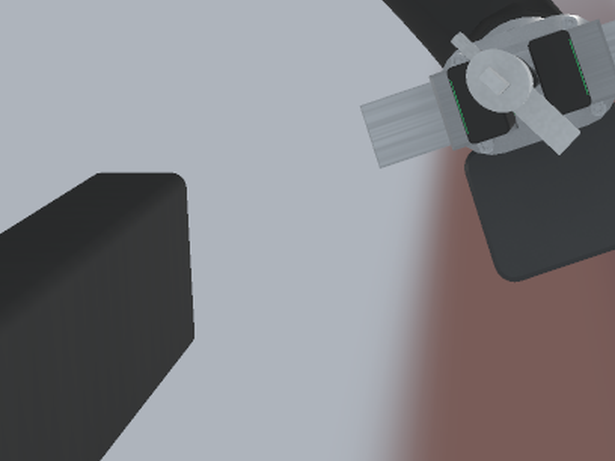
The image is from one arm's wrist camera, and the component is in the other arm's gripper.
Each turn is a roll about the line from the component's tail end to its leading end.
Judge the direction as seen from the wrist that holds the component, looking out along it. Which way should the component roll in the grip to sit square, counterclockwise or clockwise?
Counterclockwise
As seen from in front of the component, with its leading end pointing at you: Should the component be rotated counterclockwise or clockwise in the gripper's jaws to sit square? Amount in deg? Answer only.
Clockwise, 28°
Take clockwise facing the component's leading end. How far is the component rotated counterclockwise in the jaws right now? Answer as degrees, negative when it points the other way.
28
